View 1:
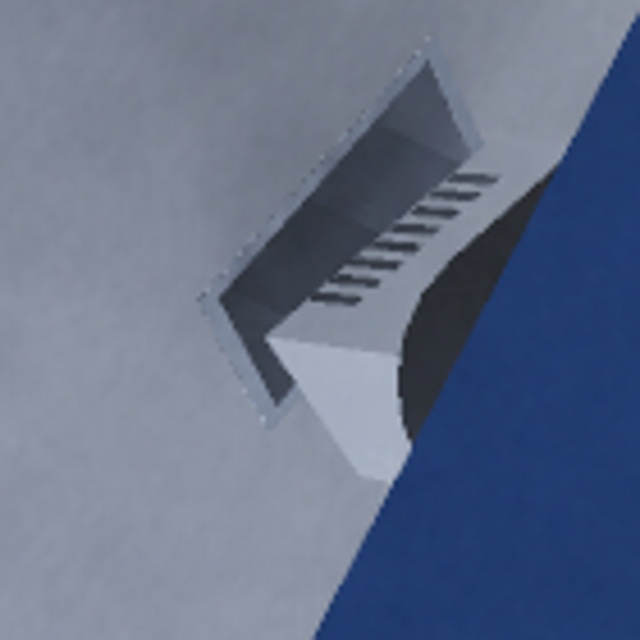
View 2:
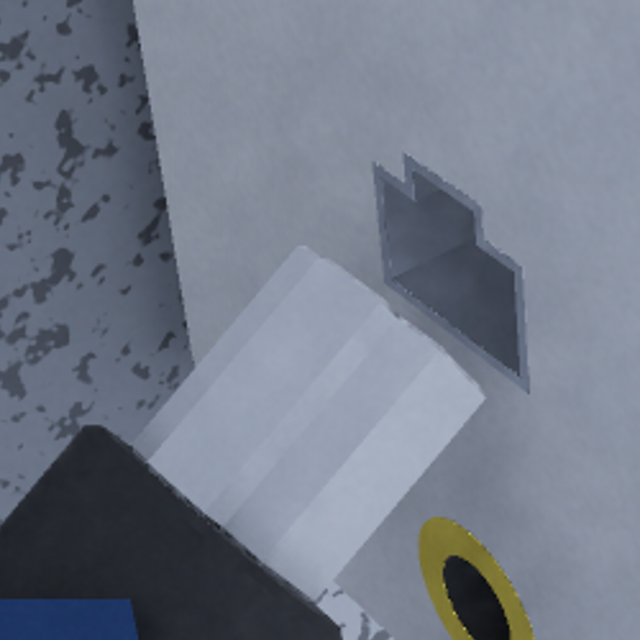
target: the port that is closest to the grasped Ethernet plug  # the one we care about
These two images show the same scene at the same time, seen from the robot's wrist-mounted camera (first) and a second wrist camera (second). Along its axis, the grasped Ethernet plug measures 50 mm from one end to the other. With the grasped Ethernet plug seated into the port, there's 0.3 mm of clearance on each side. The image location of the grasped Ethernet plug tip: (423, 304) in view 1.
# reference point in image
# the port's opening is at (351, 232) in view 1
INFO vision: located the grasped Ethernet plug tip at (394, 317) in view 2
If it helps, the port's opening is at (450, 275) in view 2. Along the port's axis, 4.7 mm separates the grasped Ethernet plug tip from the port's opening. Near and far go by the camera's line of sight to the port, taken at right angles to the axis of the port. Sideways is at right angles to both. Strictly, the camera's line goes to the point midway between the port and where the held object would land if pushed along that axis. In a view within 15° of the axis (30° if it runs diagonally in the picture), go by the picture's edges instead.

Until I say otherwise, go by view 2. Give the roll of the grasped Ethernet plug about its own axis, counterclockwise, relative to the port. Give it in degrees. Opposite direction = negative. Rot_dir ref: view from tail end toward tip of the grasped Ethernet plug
-7

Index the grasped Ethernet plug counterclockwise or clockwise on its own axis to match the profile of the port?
Counterclockwise

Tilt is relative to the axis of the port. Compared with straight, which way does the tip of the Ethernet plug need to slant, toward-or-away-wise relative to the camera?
Away from the camera

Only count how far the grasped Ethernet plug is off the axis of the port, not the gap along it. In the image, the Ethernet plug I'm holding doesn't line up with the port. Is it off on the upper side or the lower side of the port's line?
lower

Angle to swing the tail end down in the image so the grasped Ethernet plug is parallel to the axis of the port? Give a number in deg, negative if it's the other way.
-24

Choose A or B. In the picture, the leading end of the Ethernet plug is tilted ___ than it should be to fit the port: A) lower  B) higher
B

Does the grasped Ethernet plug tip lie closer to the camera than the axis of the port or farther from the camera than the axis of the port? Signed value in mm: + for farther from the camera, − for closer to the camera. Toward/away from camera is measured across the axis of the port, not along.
-1
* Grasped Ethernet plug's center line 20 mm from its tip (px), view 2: (161, 595)
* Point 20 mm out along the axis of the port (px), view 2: (147, 424)
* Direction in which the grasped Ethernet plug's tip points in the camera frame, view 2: [0.64, -0.77, -0.01]
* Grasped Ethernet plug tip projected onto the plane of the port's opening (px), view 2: (463, 283)
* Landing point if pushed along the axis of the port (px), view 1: (332, 257)
